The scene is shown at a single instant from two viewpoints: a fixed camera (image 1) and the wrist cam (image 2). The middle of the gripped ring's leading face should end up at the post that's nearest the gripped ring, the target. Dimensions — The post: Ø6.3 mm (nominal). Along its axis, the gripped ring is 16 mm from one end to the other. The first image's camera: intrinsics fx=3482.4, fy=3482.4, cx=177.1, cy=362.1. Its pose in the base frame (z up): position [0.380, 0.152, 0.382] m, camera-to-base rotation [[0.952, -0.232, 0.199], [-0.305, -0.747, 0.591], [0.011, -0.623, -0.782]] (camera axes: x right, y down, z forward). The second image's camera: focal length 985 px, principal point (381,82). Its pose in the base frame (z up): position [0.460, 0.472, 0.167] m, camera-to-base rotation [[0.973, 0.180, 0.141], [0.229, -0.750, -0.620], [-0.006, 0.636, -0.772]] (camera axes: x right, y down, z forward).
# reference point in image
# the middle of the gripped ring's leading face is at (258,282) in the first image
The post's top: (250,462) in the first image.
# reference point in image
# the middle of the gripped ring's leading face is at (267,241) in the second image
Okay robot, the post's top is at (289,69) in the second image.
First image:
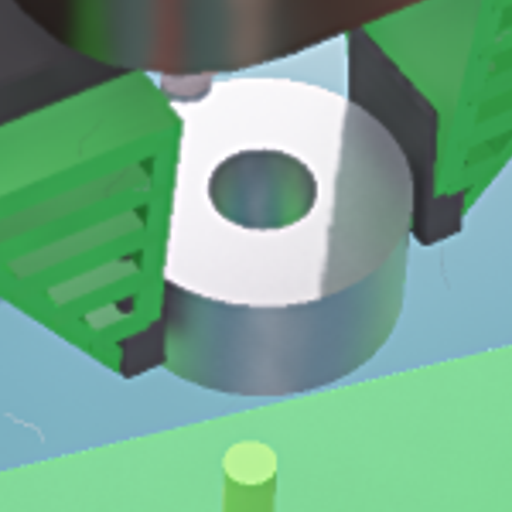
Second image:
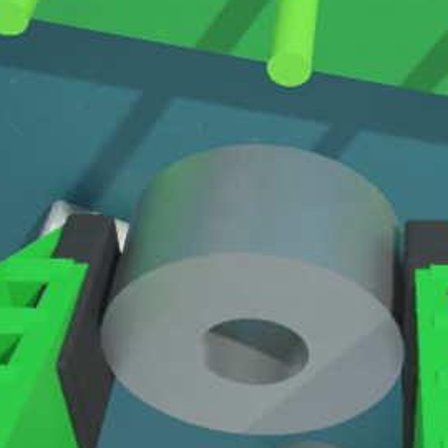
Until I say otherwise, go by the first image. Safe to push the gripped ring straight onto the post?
Yes. It's lined up and straight, so push it straight on.
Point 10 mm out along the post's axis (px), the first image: (252,410)
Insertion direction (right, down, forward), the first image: [-0.01, 0.62, 0.78]
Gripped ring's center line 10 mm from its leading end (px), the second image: (258,310)
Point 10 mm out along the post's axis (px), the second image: (283,115)
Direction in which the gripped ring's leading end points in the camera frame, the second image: [0.01, -0.64, 0.77]
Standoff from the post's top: 33 mm
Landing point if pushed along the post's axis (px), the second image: (289,69)
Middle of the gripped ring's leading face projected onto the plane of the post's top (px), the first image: (250,462)
